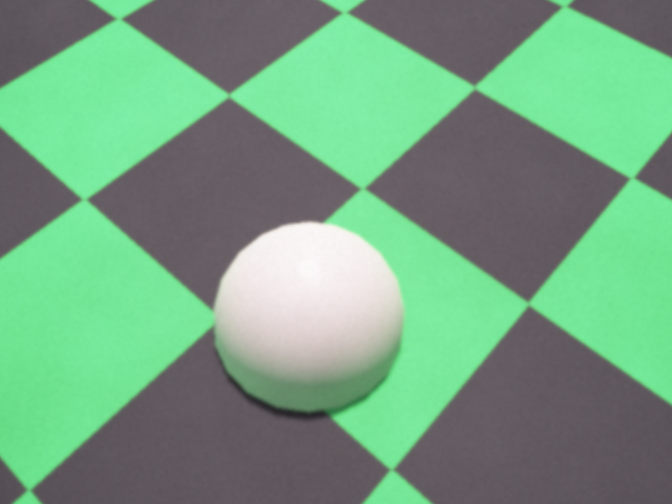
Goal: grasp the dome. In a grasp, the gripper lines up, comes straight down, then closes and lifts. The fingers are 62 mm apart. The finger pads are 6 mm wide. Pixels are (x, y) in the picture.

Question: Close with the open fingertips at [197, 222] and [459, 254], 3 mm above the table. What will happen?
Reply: A finger catches its edge, and pushes it aside.
